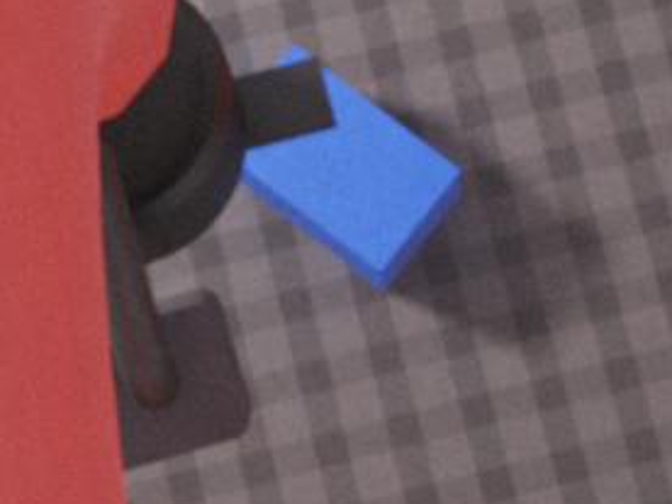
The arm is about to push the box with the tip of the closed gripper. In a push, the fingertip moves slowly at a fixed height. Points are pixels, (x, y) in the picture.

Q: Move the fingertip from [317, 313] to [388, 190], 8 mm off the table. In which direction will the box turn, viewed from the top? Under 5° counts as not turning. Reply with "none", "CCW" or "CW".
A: CCW
